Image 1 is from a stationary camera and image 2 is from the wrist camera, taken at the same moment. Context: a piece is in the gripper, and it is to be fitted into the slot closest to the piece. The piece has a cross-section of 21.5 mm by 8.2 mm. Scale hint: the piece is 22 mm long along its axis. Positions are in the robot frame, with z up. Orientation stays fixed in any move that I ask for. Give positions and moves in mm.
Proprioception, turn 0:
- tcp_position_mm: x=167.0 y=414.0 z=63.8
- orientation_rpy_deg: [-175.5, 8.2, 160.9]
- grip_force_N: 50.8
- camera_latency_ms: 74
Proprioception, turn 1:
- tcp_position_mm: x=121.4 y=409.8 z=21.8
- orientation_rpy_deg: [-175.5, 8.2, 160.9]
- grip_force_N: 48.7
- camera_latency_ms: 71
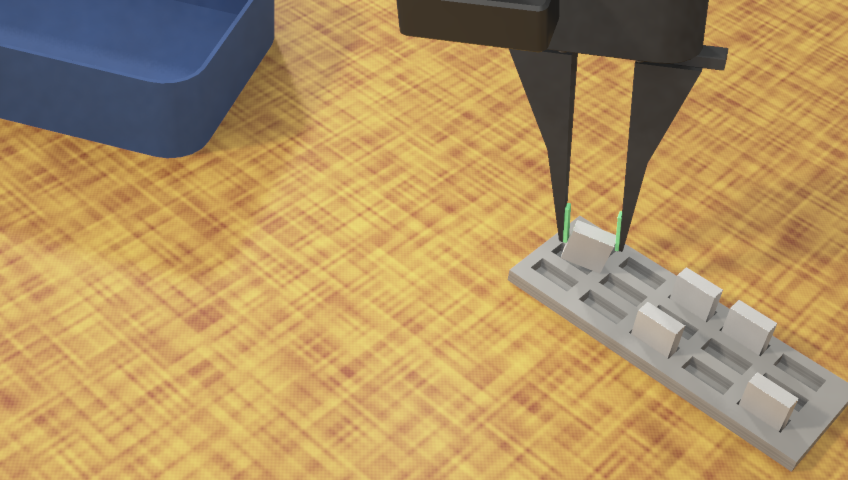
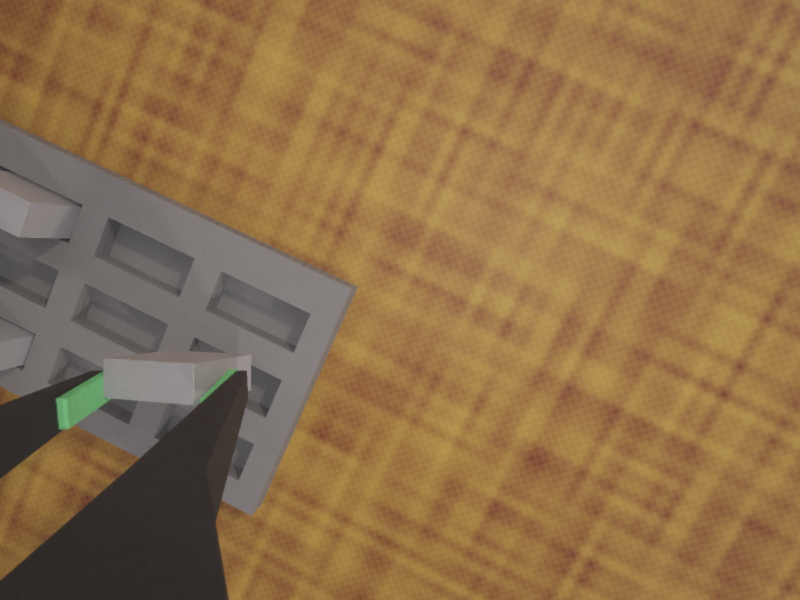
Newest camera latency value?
71 ms
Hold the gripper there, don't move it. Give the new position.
x=121.4 y=409.8 z=21.8
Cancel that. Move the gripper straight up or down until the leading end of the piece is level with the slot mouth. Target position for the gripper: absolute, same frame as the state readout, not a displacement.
x=121.4 y=409.8 z=19.8
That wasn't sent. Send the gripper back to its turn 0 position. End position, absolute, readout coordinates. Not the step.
x=167.0 y=414.0 z=63.8
